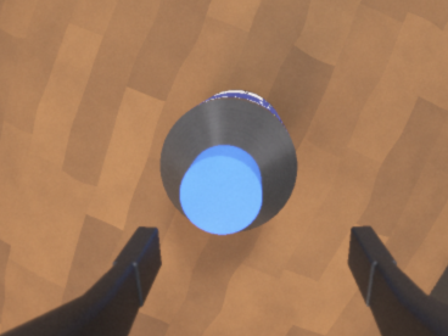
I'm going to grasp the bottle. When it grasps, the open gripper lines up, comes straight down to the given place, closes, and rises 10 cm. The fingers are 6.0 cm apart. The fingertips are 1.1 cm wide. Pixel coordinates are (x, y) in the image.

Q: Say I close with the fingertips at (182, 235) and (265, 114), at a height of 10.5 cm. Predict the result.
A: It's held firmly, and lifts cleanly.
